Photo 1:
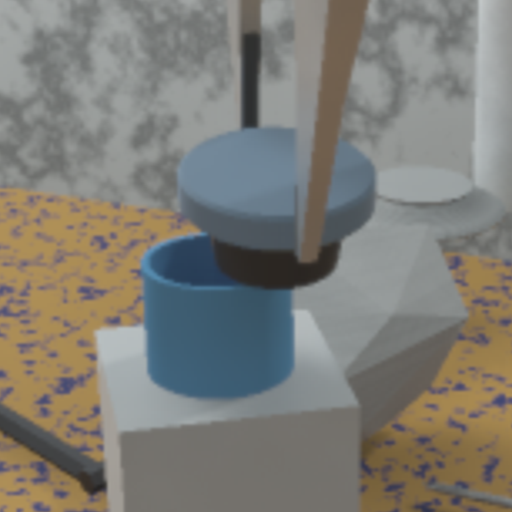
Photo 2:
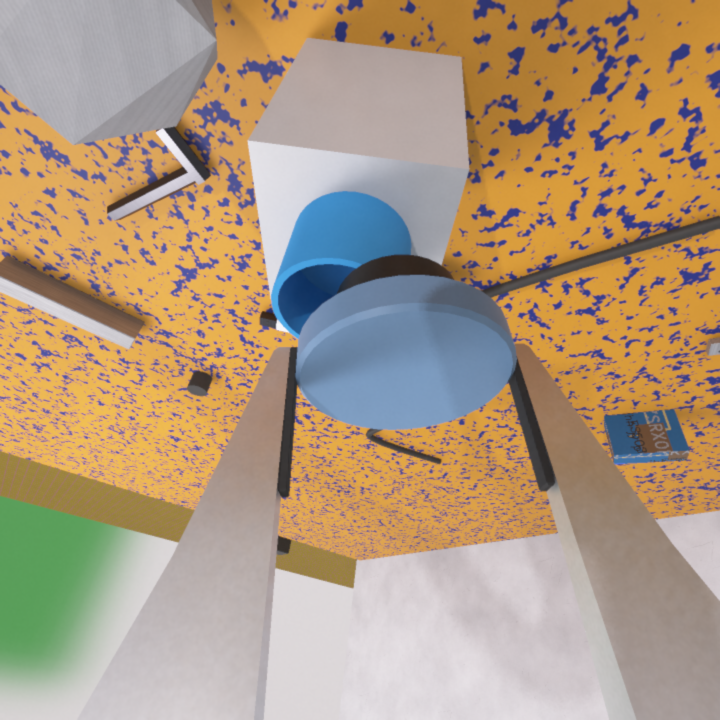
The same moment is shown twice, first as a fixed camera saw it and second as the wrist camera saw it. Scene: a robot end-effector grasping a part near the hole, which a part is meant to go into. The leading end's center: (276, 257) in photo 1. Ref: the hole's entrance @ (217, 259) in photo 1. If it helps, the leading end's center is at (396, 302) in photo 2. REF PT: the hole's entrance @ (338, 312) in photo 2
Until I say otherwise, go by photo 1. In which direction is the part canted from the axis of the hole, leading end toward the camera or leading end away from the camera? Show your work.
If it were straight, the part would be seen about 68° from end-on
It's seen about 60° from end-on
Its tail end leans 68 - 60 = 8° toward the camera, so its leading end points away from the camera
Answer: away
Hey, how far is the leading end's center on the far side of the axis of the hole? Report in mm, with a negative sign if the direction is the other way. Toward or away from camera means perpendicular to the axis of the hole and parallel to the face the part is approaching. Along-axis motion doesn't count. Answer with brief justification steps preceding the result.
Photo 1: leading end at (276, 257), hole at (217, 259)
Photo 2: leading end at (396, 302), hole at (338, 312)
Let g be the gap along the axis, d the offset away from photo 1's camera, and s the offset to the right in photo 1
s ≈ 14.6 mm
In photo 1 it looks 0.1 mm out along the axis: 0.93 g + 0.38 d - 0.01 s = 0.1
In photo 2 it looks 13.5 mm across the axis (right is positive): -1.0 d + 0.06 s = 13.5
Solving: g = 5.4 mm, d = -12.6 mm
Answer: -12.6
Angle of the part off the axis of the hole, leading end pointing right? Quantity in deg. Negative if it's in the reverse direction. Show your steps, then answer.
Leading end at (276, 257)
20 mm back along its center line: (277, 183)
If it were straight, that would be at (275, 178)
The difference has a component of 2.0 px right
At about 4.25 px/mm, that's 2.0 / 4.25 = 0.5 mm
Its tail end leans asin(0.5 / 20) = 1° that way, so its leading end points left
Answer: -1
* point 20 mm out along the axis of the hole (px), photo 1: (214, 183)
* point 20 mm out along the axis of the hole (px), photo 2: (326, 369)
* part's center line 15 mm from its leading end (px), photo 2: (401, 350)
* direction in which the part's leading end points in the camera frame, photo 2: [-0.03, -0.81, 0.59]
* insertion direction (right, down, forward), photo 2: [0.12, -0.79, 0.60]
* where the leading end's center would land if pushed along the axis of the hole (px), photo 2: (397, 287)
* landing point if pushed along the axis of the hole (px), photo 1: (276, 278)
